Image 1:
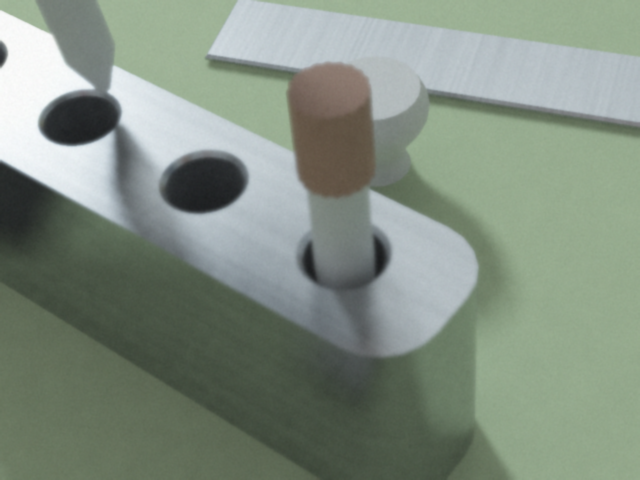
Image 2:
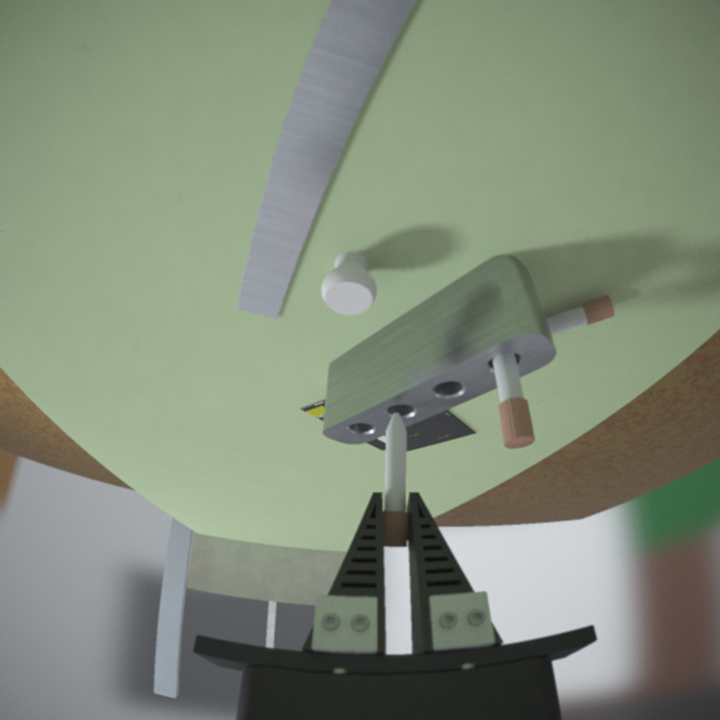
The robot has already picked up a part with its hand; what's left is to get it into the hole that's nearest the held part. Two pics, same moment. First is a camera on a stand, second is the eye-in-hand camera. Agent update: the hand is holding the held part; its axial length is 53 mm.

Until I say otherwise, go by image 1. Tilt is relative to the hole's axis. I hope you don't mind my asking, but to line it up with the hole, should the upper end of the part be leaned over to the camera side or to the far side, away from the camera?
Camera side
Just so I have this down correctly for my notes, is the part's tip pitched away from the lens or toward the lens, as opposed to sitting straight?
Toward
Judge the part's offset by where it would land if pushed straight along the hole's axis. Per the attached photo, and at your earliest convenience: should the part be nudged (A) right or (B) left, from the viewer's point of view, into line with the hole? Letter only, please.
B
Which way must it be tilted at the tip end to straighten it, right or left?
left
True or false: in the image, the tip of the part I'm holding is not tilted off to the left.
True
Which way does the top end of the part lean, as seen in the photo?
Left
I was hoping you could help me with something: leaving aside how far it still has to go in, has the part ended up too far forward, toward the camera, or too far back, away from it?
back
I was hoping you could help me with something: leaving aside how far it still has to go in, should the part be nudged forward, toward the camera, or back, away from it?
forward
